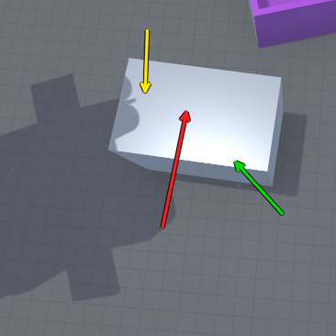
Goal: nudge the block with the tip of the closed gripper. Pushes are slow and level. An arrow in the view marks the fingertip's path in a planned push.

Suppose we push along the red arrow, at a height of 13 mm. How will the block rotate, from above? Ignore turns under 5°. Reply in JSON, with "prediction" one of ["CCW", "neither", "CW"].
{"prediction": "CW"}
